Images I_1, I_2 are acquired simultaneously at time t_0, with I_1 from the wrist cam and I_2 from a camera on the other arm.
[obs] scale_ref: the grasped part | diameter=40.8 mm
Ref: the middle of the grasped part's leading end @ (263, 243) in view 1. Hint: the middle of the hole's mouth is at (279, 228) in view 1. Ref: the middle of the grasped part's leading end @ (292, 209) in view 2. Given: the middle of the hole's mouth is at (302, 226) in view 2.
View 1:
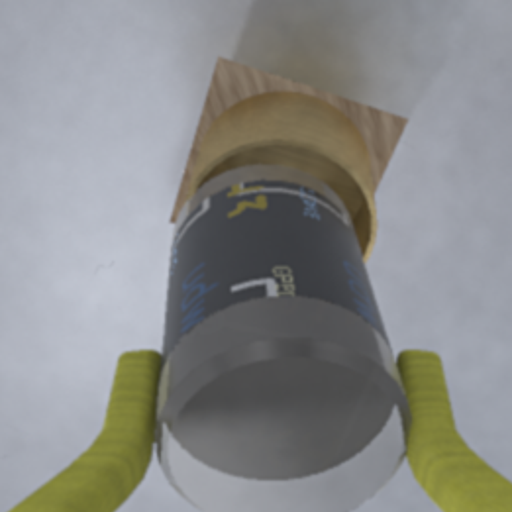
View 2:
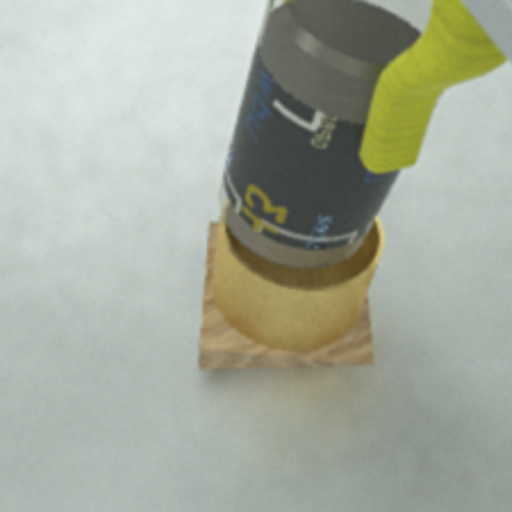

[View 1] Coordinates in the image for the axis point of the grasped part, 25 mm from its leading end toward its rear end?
(270, 306)
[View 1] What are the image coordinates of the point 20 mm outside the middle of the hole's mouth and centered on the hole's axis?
(276, 279)
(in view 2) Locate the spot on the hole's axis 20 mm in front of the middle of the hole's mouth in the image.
(316, 171)
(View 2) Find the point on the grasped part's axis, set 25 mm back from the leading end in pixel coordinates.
(318, 144)
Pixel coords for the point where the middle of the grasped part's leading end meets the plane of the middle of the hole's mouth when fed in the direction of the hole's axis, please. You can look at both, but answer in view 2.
(290, 217)
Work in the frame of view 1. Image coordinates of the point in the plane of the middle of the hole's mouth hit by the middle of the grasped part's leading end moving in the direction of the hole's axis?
(263, 235)
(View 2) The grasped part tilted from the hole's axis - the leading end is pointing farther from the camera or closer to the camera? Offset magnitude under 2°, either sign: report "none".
farther
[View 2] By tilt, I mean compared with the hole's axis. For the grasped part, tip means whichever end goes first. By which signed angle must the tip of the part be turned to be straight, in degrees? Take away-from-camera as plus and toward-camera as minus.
-4°
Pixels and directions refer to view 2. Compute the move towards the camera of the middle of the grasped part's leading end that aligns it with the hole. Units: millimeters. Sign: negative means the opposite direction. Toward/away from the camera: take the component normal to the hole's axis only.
2.2
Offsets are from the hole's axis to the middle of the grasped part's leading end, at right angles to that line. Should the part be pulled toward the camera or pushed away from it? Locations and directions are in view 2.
pulled
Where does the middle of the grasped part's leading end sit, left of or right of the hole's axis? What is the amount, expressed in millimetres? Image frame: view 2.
3.6 mm left
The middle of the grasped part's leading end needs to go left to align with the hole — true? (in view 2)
no
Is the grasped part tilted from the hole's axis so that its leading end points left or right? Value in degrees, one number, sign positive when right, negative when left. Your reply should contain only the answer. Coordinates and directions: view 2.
-6
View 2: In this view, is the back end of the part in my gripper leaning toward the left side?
No
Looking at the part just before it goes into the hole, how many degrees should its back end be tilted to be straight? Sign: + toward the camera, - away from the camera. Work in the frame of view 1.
-3°
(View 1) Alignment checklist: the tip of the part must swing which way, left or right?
right
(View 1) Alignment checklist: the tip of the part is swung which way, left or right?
left
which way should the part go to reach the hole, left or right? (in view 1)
right
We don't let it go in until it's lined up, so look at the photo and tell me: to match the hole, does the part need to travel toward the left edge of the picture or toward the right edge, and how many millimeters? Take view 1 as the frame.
Toward the right edge, 3.4 mm
